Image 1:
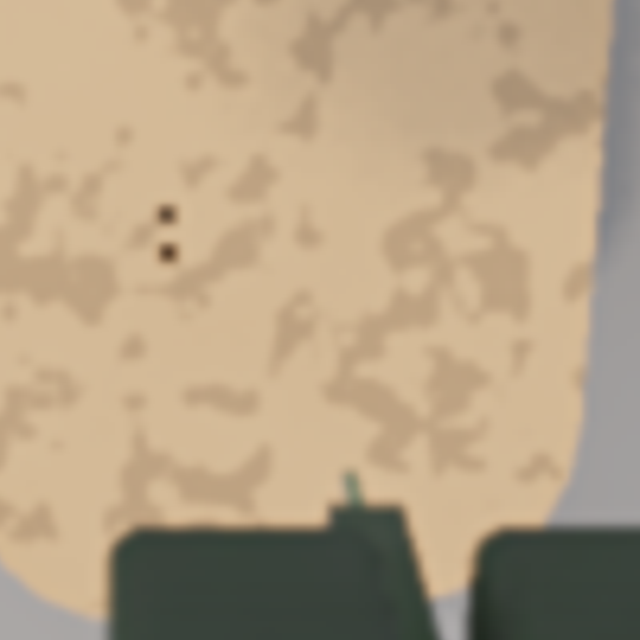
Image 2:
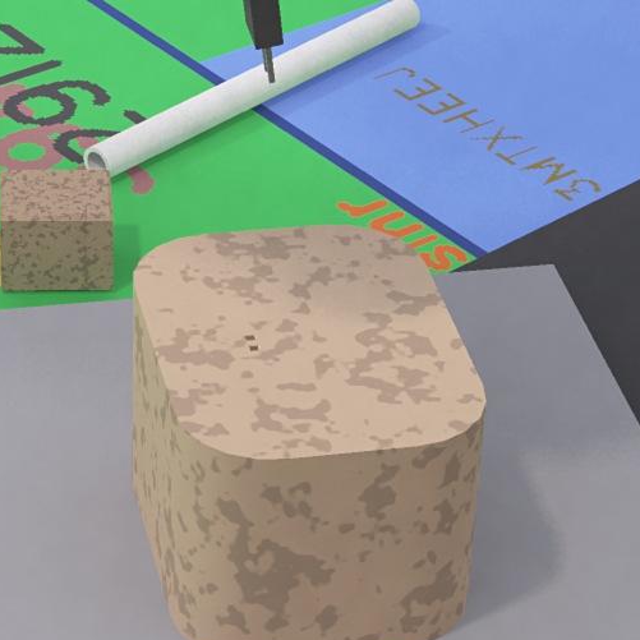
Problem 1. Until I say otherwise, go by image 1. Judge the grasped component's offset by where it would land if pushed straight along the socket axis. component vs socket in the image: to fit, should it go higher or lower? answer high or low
high
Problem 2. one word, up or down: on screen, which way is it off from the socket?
down
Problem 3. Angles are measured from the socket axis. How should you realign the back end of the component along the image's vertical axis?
Tilt it up
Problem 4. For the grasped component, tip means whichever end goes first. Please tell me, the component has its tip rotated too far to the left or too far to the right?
Too far to the right.
